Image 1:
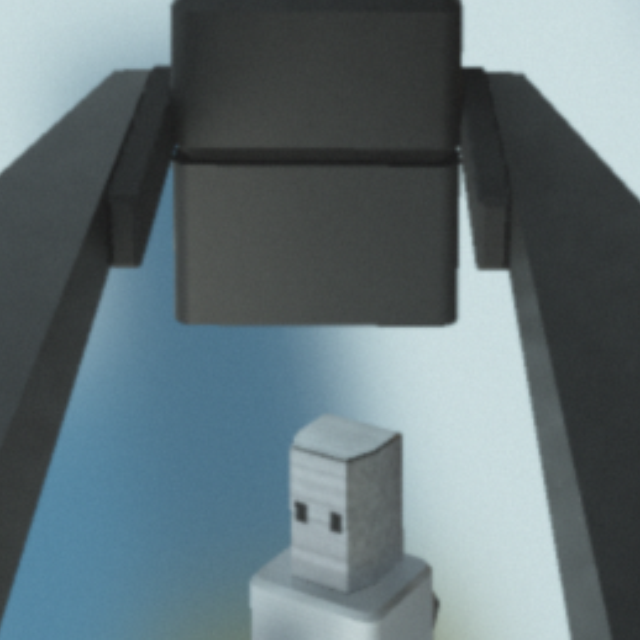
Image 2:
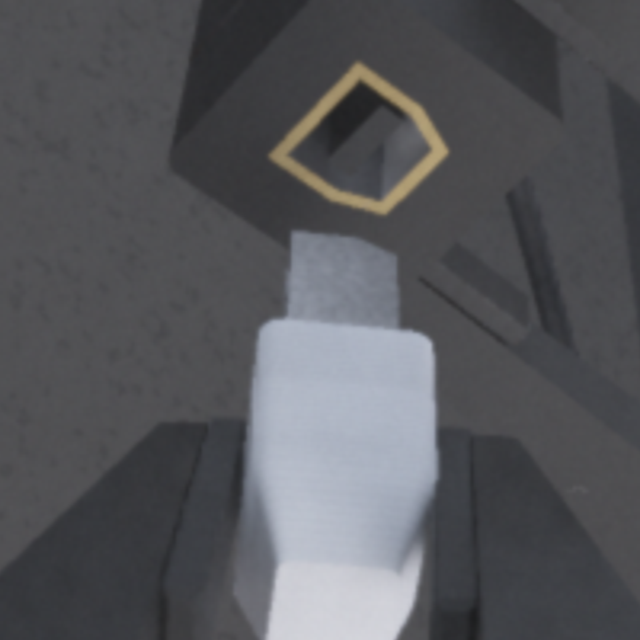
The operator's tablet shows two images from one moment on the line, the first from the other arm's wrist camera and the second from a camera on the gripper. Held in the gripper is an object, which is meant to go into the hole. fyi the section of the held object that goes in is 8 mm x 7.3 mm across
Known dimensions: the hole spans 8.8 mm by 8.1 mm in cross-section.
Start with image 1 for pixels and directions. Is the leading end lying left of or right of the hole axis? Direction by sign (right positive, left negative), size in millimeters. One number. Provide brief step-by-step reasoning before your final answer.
Leading end at x=341, y=436, hole at x=319, y=272
Gap along the axis ≈ 15.0 mm
Pushed straight in, it lands at x=341, y=272
Its miss has a component of 22.1 px right
Scale that way ≈ 11.9 px/mm
Offset = 22.1 / 11.9 = 1.9 mm
So: +1.9
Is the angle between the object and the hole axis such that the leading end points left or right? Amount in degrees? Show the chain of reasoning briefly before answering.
Leading end at x=341, y=436
10 mm back along its center line: x=342, y=546
If it were straight, that would be at x=340, y=543
The difference has a component of 1.5 px right
At about 11.54 px/mm, that's 1.5 / 11.54 = 0.1 mm
Its rear end leans asin(0.1 / 10) = 1° that way, so its leading end points left
So: left, 1°
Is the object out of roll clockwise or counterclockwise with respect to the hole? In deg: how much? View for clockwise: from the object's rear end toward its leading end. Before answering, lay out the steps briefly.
Across its leading end, its midline runs from x=302, y=426 to x=381, y=447
Matched to the hole, that would run from x=294, y=437 to x=387, y=436
So it's rolled about 32° counterclockwise
So: counterclockwise, 32°
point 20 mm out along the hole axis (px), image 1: x=319, y=491
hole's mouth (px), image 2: x=365, y=146
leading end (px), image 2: x=339, y=280
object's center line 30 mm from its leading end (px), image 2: x=332, y=605
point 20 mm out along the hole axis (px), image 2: x=354, y=308
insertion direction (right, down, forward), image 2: [0.01, -0.57, 0.83]
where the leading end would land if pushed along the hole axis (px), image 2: x=348, y=161
